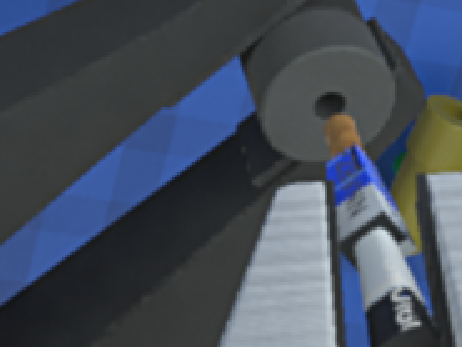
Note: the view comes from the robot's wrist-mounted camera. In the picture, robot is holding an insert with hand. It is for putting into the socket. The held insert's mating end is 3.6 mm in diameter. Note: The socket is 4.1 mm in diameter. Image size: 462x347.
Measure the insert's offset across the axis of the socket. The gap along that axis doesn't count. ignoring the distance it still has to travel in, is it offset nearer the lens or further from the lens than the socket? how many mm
nearer the lens, 3.7 mm
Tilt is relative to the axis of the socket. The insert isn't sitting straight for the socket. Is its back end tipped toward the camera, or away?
Toward
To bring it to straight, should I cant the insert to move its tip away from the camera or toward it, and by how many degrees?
Tip toward the camera, 5°
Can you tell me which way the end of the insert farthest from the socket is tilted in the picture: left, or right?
Left
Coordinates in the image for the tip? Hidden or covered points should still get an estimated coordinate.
[338, 126]
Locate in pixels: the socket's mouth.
[329, 106]
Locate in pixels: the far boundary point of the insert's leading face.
[343, 138]
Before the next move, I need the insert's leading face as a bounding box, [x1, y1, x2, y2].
[323, 113, 353, 140]
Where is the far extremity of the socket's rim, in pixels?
[334, 118]
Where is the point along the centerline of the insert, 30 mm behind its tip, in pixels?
[394, 305]
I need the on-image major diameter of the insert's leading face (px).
31 px
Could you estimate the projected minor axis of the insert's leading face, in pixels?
26 px
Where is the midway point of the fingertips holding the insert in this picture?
[374, 193]
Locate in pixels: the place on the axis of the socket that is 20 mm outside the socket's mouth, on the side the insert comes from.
[374, 216]
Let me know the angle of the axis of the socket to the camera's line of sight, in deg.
40°
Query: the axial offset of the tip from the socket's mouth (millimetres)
8.5 mm
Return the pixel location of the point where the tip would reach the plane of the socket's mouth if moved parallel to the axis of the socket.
[321, 83]
